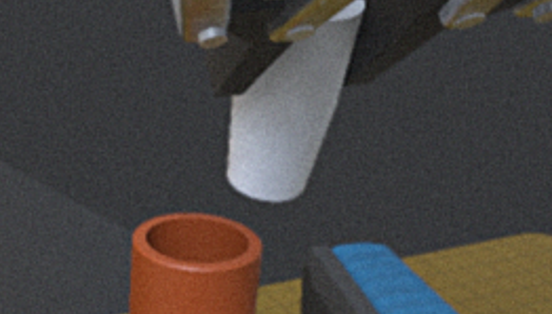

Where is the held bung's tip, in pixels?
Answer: (265, 179)
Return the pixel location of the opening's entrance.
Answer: (196, 239)
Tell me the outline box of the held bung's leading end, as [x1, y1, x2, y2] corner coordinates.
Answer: [227, 158, 303, 200]
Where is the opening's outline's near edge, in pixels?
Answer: (193, 262)
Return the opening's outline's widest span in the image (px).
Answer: 103
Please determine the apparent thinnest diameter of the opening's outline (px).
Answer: 44
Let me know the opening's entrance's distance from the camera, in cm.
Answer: 21.9 cm
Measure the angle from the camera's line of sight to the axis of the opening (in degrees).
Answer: 64
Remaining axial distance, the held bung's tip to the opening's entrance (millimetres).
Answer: 6 mm
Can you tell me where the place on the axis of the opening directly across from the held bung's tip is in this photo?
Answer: (198, 212)
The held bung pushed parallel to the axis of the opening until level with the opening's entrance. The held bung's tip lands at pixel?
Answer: (263, 205)
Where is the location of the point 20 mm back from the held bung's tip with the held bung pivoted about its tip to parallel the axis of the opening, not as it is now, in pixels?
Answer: (274, 87)
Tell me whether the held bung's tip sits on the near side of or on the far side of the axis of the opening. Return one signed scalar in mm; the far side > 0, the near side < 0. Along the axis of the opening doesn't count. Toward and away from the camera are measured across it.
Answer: 19
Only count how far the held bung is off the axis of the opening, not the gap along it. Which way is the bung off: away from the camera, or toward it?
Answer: away
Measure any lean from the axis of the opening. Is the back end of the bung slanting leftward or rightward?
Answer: It slants rightward.
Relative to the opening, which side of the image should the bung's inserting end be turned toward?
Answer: Right
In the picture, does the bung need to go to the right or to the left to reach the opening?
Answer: It needs to go to the left.
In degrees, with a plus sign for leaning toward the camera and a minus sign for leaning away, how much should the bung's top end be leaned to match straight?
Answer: -10°
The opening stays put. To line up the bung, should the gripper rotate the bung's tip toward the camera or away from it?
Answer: Rotate the tip 10° toward the camera.
